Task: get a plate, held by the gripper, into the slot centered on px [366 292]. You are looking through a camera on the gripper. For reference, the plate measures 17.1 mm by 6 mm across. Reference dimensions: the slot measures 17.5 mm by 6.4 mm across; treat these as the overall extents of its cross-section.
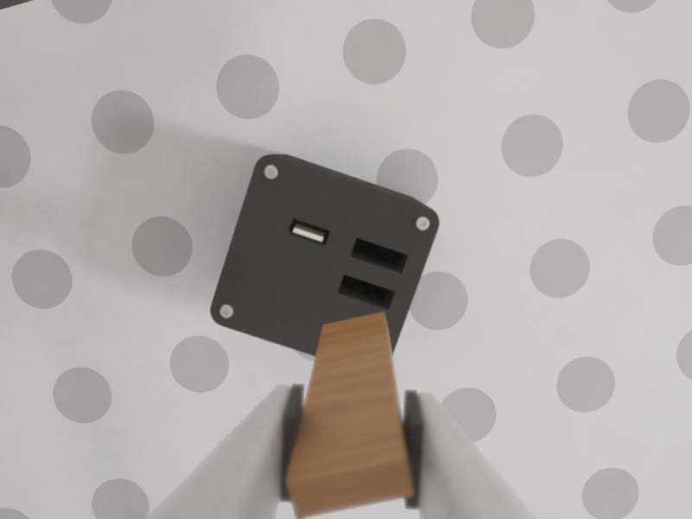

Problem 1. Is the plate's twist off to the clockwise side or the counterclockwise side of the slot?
counterclockwise
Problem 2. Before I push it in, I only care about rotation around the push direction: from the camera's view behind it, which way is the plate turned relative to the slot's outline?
Counterclockwise
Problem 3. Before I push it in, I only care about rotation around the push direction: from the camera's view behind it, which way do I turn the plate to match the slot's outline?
Clockwise
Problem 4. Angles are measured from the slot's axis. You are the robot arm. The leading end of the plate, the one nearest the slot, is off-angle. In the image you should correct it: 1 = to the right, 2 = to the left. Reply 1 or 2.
2
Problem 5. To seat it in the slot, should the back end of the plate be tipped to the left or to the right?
right
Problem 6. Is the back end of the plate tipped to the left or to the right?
left
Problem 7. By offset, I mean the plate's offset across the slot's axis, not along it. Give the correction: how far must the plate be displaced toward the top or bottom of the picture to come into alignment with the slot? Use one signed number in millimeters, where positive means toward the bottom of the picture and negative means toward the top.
-3.2 mm
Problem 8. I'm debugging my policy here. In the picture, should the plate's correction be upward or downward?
Upward
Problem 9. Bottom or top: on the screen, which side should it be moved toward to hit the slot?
top
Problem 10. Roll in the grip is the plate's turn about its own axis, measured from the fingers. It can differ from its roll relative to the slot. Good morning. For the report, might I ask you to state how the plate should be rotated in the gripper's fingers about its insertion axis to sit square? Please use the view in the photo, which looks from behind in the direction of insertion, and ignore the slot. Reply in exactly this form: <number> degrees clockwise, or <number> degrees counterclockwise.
15 degrees clockwise
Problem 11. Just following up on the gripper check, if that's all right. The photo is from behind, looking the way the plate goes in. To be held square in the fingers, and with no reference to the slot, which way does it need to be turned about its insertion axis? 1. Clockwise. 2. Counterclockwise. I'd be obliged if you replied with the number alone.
1
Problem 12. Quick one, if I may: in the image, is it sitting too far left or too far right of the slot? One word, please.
left
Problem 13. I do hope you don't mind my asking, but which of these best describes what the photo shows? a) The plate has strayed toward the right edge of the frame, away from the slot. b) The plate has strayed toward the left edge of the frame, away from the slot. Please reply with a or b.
b
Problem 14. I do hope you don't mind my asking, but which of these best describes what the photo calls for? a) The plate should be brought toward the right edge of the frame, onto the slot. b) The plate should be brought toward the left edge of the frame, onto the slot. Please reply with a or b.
a
